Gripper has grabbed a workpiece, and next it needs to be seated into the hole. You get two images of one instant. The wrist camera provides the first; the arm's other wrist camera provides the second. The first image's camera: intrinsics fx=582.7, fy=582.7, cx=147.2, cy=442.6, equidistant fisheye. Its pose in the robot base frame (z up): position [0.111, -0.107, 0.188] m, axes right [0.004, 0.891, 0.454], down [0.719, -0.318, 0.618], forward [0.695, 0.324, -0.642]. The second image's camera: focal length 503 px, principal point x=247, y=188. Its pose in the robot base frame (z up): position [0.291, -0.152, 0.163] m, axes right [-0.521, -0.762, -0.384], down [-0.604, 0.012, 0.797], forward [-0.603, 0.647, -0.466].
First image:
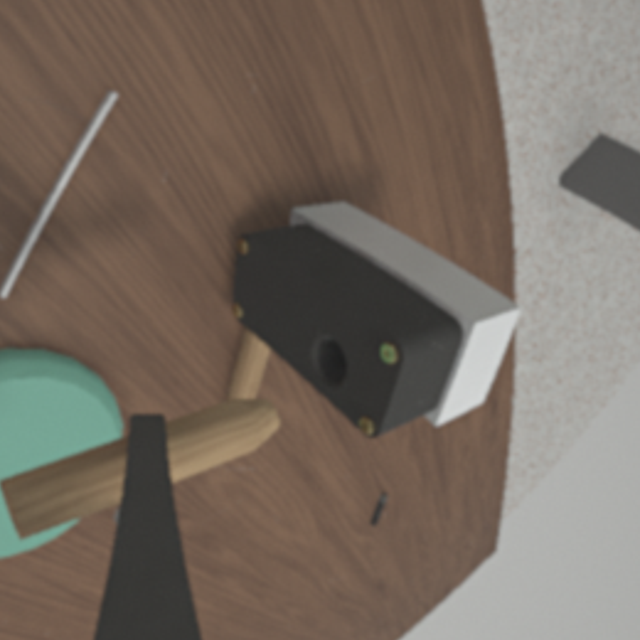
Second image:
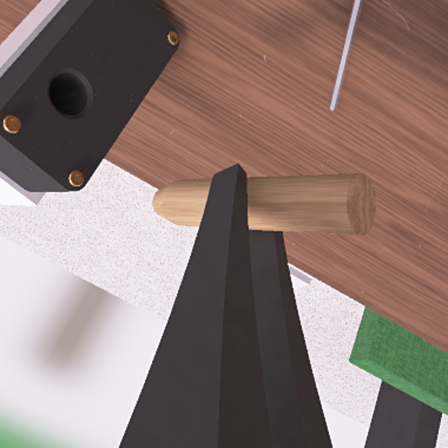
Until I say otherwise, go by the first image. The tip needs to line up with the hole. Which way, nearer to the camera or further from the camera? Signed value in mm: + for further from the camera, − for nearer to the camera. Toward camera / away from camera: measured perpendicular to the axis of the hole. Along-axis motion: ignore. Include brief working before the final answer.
The first image: tip at x=268, y=415, hole at x=328, y=361
The second image: tip at x=163, y=202, hole at x=71, y=93
Let g be the gap along the axis, d the offset away from the first image's camera, and s the offset downward in the first image
s ≈ 9.1 mm
In the first image it looks 18.8 mm out along the axis: 0.78 g + 0.62 d - 0.02 s = 18.8
In the second image it looks 38.5 mm across the axis (down is positive): -0.98 d - 0.19 s = 38.5
Solving: g = 57.0 mm, d = -41.0 mm
=> 41.0
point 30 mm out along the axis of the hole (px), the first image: x=263, y=384
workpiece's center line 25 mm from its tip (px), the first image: x=183, y=446
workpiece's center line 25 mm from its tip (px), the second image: x=221, y=203
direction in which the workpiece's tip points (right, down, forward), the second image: [-0.76, 0.01, 0.65]
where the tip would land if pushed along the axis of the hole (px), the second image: x=66, y=201
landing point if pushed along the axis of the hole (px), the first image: x=413, y=360
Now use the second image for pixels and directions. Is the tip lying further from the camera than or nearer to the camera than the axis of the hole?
nearer
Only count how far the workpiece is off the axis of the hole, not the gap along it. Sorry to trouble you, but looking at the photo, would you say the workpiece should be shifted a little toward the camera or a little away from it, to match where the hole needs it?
away
